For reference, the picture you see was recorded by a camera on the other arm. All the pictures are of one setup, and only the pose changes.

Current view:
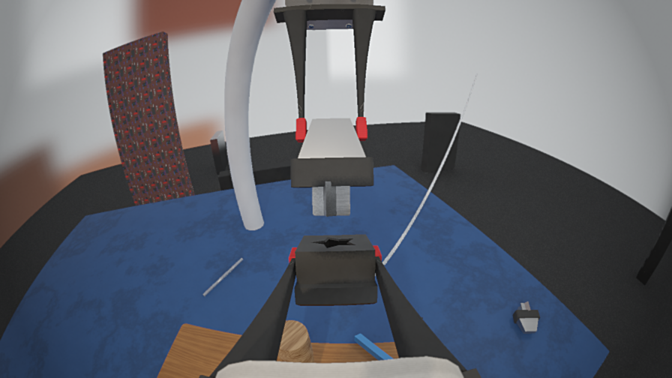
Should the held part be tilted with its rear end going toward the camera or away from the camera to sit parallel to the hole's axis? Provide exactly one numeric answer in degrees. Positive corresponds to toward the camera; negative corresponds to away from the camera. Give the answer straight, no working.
+3
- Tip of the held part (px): [333, 215]
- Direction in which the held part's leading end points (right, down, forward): [0.02, 1.00, -0.01]
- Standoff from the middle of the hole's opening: 17 mm

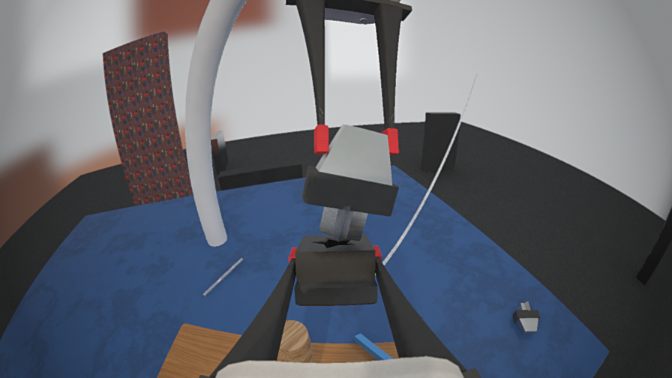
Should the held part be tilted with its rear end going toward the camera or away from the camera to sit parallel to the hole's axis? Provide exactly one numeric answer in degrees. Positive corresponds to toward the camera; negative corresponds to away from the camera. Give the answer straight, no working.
-10
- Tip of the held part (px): [340, 234]
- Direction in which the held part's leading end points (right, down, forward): [-0.22, 0.95, 0.21]
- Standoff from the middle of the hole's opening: 6 mm
